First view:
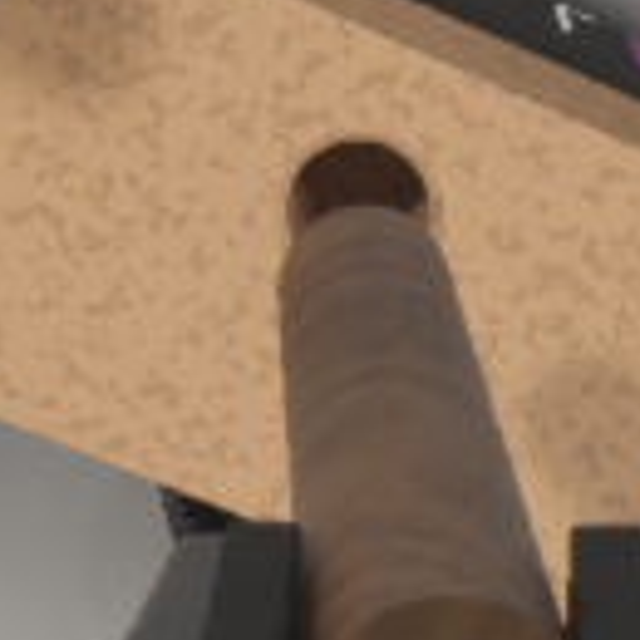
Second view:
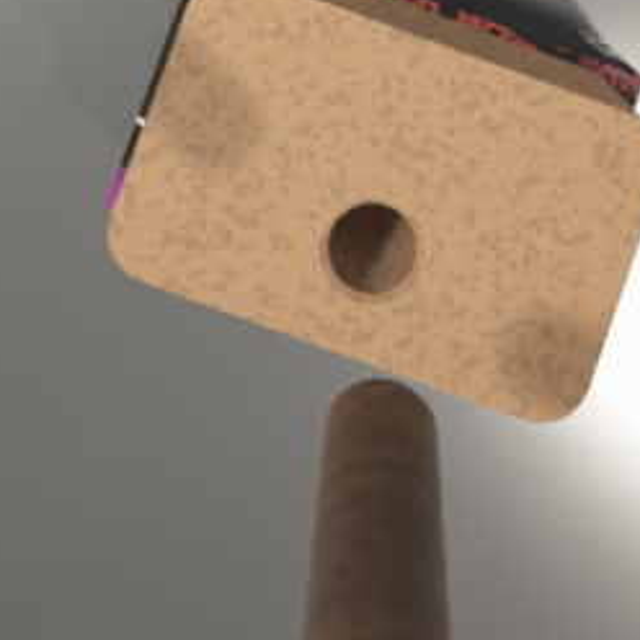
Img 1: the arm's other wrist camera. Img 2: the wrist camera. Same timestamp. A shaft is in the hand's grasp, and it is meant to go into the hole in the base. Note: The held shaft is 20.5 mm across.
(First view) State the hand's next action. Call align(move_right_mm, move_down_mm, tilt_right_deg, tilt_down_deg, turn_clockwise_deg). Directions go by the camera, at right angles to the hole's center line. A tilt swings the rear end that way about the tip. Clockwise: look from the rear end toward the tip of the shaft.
align(-3.0, 6.8, -5, 0, 0)
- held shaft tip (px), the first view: x=364, y=291
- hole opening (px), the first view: x=357, y=215
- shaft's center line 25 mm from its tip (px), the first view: x=377, y=363
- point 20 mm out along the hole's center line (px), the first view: x=351, y=255
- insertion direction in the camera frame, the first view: [0.04, -0.45, 0.89]
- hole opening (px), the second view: x=372, y=251
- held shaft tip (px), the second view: x=380, y=436
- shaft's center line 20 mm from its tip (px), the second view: x=379, y=514
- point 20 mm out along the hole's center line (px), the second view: x=379, y=293
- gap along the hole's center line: 58 mm
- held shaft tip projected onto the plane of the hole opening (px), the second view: x=361, y=281
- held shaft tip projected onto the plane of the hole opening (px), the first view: x=378, y=168
